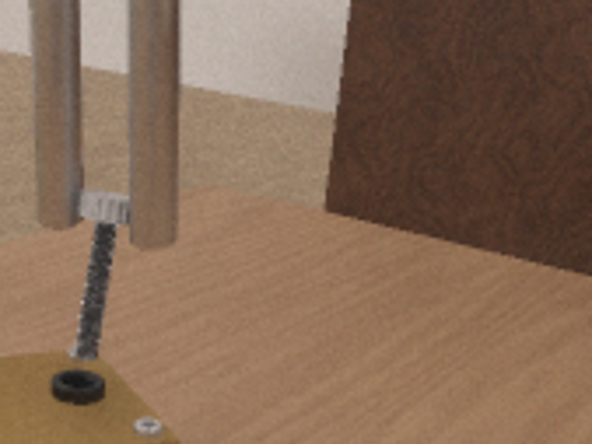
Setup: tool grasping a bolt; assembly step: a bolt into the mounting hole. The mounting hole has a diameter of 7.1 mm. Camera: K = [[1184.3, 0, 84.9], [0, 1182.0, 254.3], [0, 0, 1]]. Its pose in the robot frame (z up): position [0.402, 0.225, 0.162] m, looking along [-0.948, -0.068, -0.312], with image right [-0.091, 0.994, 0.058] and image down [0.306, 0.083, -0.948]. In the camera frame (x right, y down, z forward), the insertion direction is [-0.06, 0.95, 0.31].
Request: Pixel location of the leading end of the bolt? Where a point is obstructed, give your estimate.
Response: (85, 357)
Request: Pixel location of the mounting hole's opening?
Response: (78, 379)
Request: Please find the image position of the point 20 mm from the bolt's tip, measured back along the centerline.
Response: (98, 274)
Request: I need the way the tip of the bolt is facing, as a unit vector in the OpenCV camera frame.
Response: [-0.15, 0.98, 0.15]
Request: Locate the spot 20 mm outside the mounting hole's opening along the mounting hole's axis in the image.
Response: (83, 300)
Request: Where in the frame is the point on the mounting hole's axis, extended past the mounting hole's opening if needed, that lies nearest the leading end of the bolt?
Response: (79, 360)
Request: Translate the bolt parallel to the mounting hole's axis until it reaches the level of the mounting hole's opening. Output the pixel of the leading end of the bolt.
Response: (84, 376)
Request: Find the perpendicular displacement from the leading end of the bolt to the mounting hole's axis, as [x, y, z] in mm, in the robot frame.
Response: [2.1, -1.1, 0.0]
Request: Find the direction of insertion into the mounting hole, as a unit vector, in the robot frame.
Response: [0.00, 0.00, -1.00]
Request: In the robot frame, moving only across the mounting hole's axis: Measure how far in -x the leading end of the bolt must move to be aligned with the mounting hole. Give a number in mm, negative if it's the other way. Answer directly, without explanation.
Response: -2
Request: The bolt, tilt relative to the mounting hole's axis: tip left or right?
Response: left
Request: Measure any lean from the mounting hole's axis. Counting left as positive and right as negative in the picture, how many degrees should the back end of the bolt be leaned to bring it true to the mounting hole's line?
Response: 5°
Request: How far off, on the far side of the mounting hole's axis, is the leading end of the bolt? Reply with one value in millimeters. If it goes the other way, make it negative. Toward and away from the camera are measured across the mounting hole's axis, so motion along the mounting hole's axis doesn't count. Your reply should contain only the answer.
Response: 2
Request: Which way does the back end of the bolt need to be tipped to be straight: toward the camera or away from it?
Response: The back end needs to be tipped toward the camera.
